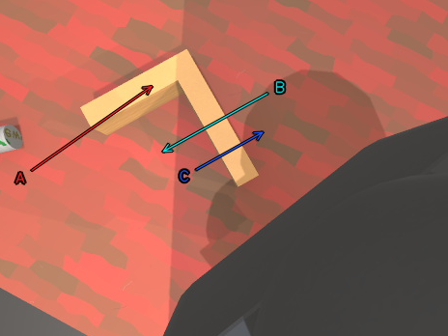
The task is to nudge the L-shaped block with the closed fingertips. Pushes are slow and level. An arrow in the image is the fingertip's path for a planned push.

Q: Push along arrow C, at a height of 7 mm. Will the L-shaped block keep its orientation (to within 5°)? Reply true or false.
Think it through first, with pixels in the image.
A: The push goes from (196, 169) to (262, 132).
In the image, it goes mostly right.
The center of mass is at (181, 112).
The push's line passes below the center of mass.
Pushing right, below the center of mass, turns it counterclockwise.
Answer: false
